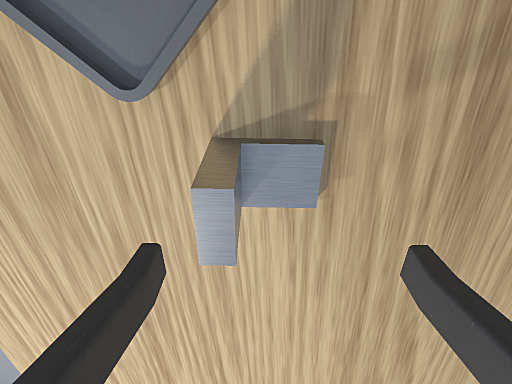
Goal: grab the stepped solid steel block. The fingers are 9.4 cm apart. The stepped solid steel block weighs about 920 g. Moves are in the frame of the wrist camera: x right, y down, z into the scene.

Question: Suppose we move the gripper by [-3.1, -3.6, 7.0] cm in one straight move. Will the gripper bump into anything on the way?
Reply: No.

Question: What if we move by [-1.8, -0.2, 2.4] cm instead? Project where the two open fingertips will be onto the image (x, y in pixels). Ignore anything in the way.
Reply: [143, 243] and [341, 244]

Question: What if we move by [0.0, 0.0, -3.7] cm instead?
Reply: [121, 290] and [472, 293]

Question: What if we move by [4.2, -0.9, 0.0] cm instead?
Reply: [270, 237] and [511, 239]
